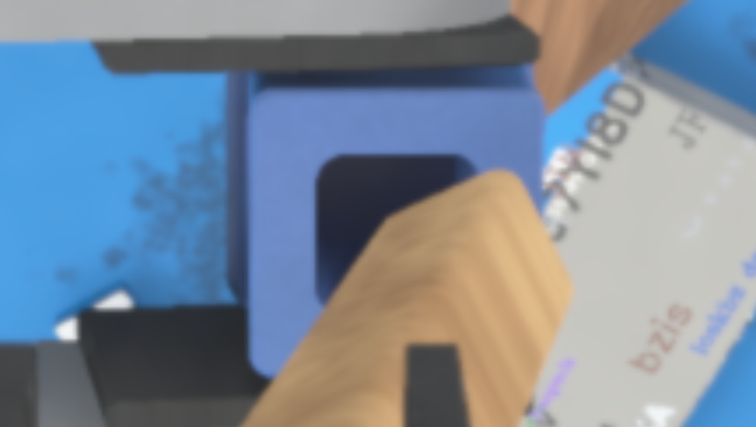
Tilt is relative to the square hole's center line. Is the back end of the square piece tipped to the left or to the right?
left
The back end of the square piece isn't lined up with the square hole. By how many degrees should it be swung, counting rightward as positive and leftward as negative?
+13°
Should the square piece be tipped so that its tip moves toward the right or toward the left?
Its tip should move toward the left.
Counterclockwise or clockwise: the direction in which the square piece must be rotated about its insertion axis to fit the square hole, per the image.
clockwise
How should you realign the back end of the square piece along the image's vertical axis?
Tilt it up
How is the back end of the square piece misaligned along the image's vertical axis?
Tilted down
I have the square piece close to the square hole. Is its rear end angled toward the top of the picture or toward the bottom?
Bottom
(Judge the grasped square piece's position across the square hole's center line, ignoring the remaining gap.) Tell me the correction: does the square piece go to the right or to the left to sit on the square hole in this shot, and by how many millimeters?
To the left, 4.4 millimeters
